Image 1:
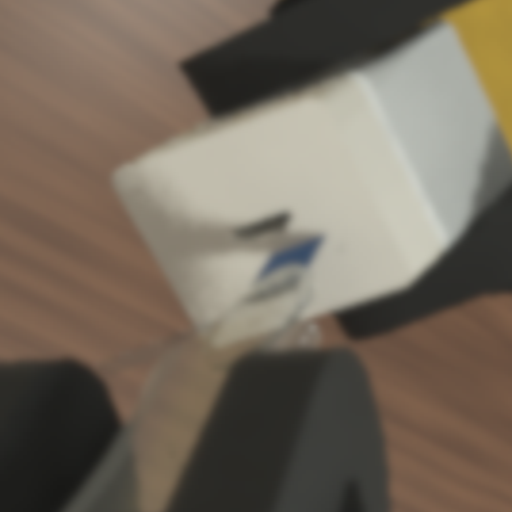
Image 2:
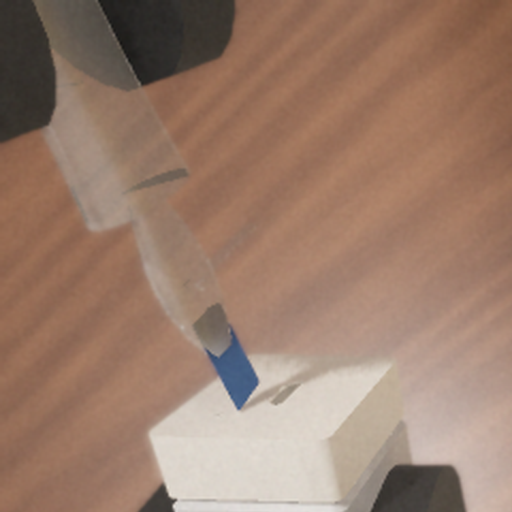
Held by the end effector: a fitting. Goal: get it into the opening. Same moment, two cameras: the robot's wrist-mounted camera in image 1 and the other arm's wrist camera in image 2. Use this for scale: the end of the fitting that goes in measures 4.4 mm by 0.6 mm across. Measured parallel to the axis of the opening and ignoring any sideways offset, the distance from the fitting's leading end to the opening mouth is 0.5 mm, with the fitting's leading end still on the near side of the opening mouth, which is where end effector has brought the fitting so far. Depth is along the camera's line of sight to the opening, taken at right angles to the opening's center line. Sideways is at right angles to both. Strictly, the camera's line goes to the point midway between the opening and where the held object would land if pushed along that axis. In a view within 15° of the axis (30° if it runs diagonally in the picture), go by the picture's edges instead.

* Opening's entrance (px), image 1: (261, 228)
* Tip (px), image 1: (300, 247)
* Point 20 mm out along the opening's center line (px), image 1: (98, 347)
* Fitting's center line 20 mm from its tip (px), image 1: (219, 384)
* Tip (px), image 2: (246, 397)
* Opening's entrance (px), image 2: (284, 392)
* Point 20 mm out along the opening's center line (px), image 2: (225, 142)
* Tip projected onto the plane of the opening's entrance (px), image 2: (248, 402)
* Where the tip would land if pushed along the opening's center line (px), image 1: (304, 244)
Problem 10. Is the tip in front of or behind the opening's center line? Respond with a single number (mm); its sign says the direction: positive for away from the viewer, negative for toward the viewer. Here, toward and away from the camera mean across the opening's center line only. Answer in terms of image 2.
-1.1
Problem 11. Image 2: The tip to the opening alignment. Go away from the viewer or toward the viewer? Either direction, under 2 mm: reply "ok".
ok
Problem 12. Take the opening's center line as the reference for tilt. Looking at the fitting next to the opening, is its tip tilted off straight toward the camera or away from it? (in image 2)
Its tip is tilted off away from the camera.
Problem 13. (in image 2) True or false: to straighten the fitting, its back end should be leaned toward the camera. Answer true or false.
false
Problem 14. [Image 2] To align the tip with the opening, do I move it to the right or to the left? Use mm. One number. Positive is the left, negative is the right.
-3.0
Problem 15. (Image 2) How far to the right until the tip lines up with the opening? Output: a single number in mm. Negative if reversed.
3.0
